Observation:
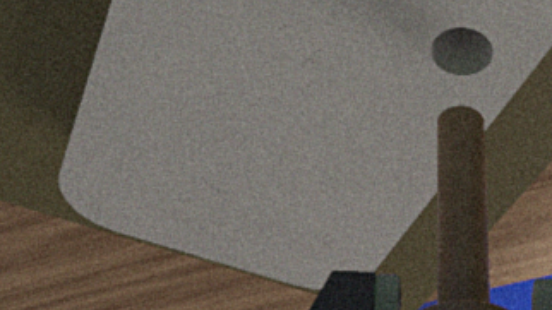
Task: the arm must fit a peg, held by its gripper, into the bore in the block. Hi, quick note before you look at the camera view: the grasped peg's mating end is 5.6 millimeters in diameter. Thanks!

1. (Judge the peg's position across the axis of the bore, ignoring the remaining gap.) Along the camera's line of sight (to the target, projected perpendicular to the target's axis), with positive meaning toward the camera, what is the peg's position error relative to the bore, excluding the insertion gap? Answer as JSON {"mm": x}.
{"mm": -3.7}
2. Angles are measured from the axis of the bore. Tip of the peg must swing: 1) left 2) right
2
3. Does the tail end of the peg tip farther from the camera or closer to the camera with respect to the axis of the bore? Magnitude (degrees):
closer, 1 degree
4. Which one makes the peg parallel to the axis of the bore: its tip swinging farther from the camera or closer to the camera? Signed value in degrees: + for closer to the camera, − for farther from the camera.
1
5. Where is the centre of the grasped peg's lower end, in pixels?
[460, 120]
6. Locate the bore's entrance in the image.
[461, 52]
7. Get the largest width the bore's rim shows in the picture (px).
62 px
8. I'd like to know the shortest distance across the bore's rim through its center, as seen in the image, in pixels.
48 px
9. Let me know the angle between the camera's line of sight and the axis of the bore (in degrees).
42 degrees
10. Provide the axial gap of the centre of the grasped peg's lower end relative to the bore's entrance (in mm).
7.5 mm
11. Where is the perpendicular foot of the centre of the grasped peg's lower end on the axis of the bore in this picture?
[460, 98]
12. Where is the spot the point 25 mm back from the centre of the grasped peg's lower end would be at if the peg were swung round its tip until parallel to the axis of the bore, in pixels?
[454, 295]
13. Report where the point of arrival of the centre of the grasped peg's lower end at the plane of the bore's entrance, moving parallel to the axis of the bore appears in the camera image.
[462, 75]
